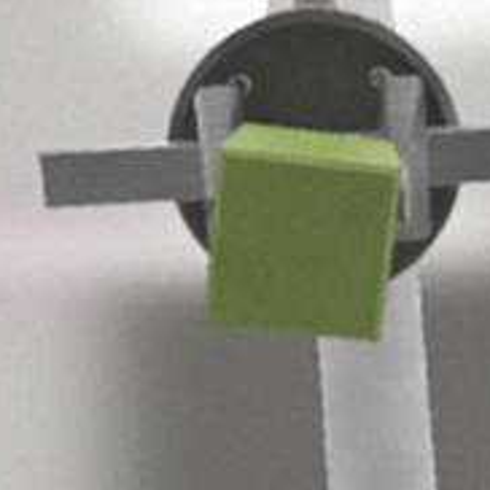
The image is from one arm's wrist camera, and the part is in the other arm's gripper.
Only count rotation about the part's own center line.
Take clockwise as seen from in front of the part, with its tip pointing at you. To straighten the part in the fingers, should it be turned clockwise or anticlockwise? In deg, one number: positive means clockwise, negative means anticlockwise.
-10
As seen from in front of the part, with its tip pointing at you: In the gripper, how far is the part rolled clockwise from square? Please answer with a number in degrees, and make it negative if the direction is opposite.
10
